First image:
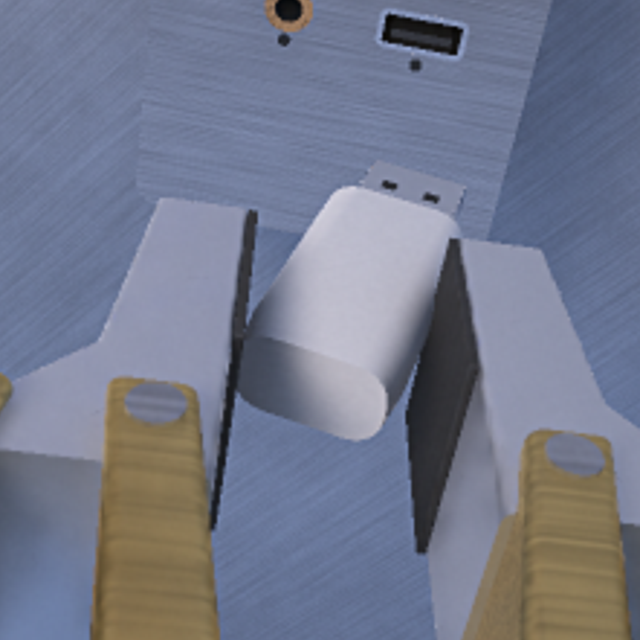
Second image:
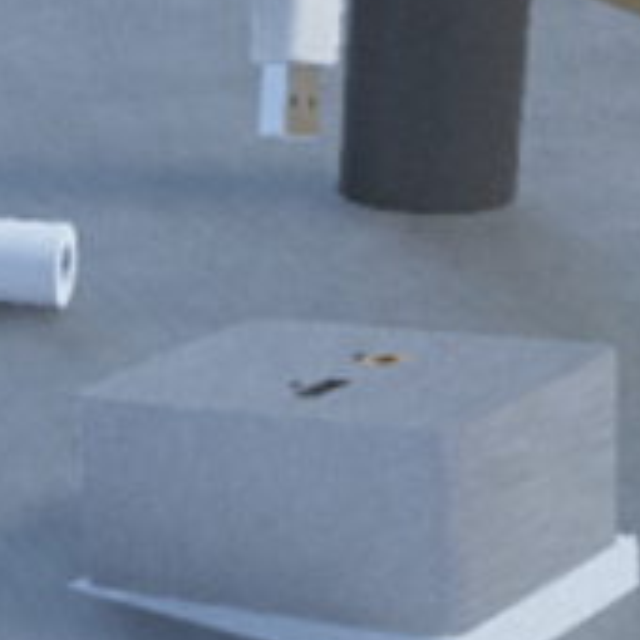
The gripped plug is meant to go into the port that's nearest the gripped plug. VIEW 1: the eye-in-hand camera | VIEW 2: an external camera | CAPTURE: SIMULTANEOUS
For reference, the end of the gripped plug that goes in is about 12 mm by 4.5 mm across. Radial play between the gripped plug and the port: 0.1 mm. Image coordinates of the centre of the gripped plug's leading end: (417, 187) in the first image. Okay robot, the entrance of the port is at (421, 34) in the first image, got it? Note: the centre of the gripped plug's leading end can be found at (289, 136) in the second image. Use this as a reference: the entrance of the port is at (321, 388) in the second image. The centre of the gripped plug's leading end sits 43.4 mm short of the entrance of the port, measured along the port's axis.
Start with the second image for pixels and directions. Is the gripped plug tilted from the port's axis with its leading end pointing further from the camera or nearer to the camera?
nearer

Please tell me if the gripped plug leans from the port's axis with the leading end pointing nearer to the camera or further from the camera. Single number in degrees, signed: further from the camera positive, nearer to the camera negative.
-10

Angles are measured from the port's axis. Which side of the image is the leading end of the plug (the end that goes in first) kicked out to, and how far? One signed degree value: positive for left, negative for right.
6°

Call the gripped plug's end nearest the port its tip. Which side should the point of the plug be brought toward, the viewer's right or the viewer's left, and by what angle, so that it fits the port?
The viewer's right, 6°

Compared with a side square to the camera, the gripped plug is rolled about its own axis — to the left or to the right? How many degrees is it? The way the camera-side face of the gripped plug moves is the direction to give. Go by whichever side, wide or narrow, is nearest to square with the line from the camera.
31° left
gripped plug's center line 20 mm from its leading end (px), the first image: (375, 265)
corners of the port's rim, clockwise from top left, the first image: (386, 12), (463, 27), (457, 56), (380, 41)
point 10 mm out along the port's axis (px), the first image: (419, 59)
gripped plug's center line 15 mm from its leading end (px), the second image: (294, 44)
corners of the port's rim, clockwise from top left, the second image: (290, 396), (328, 379), (352, 381), (315, 398)
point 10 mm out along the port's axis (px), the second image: (319, 331)
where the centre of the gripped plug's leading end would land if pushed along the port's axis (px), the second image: (300, 389)
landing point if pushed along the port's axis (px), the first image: (430, 54)
